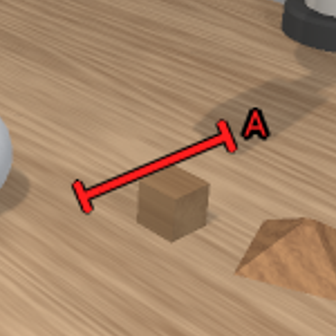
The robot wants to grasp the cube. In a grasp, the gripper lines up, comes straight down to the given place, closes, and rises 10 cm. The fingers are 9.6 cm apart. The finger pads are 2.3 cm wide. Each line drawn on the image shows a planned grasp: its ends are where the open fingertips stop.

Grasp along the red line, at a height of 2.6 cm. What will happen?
The fingers miss it, and close on air.
